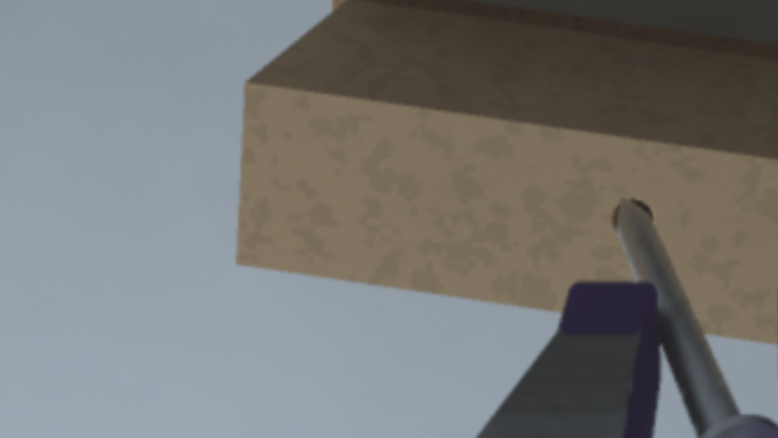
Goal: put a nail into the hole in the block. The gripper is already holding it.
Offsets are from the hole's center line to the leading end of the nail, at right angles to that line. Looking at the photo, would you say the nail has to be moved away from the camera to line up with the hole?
Yes
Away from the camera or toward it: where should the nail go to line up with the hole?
Away from it
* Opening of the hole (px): (633, 218)
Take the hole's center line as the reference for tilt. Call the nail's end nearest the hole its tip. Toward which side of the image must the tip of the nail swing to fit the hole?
Right
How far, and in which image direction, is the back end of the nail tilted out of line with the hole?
20.1° to the right
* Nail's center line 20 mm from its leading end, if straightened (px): (594, 302)
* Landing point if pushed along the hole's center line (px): (628, 179)
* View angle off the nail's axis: 31.8°
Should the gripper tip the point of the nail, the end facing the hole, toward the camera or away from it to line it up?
Toward the camera
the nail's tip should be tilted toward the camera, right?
yes
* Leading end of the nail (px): (623, 199)
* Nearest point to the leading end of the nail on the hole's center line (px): (627, 240)
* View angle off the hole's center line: 32.2°
